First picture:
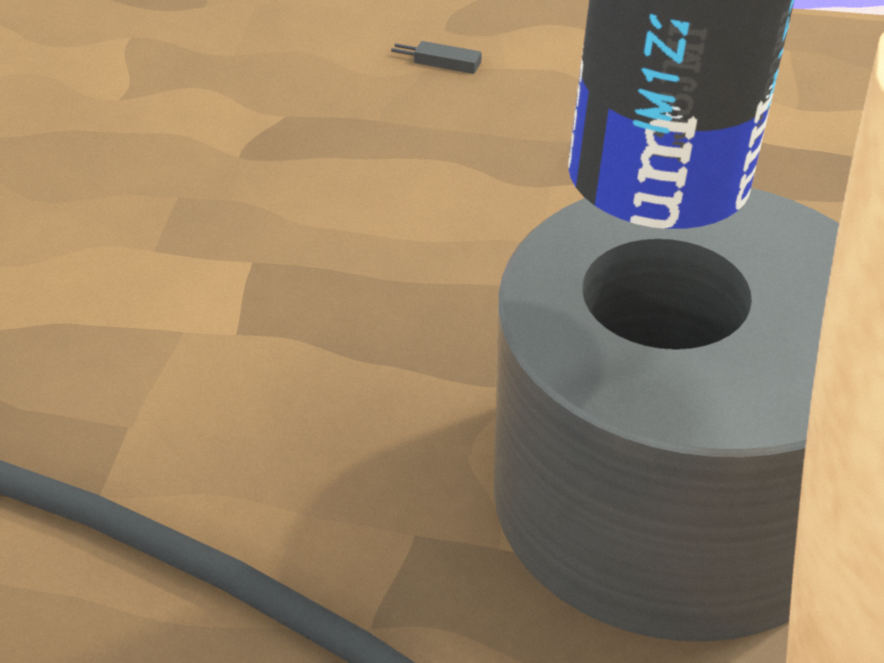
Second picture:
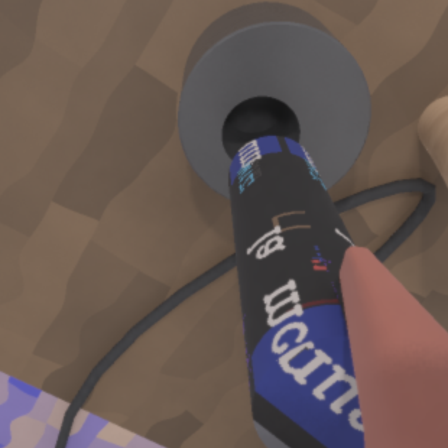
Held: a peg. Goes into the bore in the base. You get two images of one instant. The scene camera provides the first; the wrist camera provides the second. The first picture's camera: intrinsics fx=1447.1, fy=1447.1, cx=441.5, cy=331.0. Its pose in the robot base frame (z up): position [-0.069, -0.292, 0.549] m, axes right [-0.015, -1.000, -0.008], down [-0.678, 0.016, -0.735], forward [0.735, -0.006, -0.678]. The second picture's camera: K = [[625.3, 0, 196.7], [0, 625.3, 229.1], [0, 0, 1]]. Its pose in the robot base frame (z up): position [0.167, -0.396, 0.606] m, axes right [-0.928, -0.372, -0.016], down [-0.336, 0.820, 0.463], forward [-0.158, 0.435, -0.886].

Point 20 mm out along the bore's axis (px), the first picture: (678, 199)
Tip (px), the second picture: (271, 177)
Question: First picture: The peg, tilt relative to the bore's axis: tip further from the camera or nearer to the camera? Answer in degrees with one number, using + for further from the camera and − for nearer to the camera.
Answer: -1
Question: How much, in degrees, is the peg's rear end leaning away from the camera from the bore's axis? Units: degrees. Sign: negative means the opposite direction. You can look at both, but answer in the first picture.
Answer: +1
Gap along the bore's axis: 28.2 mm
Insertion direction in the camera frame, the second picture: [0.02, -0.46, 0.89]
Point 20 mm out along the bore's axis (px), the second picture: (265, 154)
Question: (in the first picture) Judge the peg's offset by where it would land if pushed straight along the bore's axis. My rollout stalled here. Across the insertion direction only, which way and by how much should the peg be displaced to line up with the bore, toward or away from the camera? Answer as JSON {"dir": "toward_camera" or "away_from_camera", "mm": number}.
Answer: {"dir": "away_from_camera", "mm": 4.4}
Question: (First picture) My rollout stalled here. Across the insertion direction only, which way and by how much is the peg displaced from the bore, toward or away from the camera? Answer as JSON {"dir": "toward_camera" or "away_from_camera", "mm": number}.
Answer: {"dir": "toward_camera", "mm": 4.4}
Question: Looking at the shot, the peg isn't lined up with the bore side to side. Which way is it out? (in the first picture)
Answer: Left
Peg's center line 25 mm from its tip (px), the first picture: (684, 33)
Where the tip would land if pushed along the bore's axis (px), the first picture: (643, 305)
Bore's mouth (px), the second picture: (260, 134)
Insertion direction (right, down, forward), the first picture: [0.01, 0.74, 0.68]
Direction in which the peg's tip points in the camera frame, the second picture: [0.01, -0.41, 0.91]
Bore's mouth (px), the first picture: (666, 291)
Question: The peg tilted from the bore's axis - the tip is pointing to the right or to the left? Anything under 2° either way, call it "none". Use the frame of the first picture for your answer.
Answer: Left
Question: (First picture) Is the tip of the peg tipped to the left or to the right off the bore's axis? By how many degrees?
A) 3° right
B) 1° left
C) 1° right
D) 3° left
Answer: D
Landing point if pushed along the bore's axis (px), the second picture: (264, 148)
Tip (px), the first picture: (659, 172)
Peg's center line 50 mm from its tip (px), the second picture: (290, 241)
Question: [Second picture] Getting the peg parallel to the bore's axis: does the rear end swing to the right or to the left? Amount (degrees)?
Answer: Left, 1°
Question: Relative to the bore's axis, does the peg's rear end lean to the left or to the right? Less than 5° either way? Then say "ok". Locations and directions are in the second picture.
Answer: ok
